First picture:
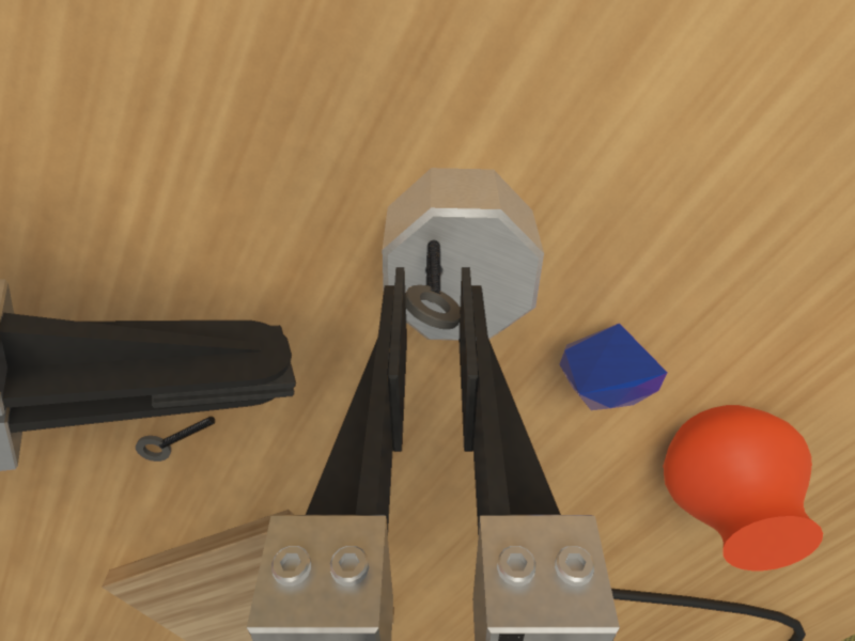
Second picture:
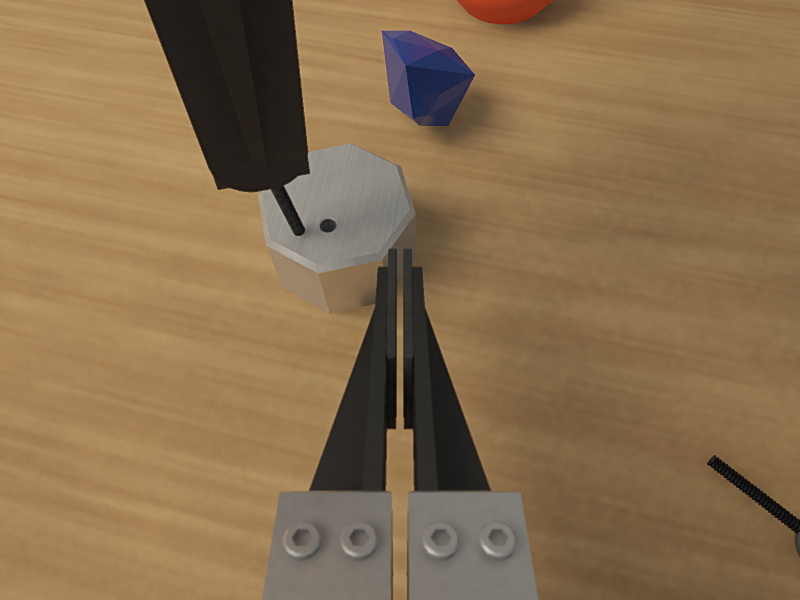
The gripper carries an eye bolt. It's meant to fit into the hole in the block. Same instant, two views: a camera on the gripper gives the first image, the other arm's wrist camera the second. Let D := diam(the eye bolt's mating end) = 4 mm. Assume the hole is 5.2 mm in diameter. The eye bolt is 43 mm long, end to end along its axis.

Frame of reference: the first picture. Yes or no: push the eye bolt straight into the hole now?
No. Swing the eye bolt's rear end 6° farther from the camera, pivoting on its tip. Move the eye bolt 9 mm farther from the camera. Then slide it straight in.
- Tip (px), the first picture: [433, 245]
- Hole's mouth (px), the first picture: [434, 271]
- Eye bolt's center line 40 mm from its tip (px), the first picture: [433, 316]
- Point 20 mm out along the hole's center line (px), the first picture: [434, 311]
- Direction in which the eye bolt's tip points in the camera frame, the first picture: [0.00, -0.52, 0.85]
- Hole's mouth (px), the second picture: [328, 224]
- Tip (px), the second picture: [299, 231]
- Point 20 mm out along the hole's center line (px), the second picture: [318, 184]
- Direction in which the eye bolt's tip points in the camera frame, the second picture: [0.12, 0.44, 0.89]
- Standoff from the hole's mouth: 0 mm
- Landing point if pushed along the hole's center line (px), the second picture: [299, 231]
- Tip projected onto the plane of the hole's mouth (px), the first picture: [433, 245]
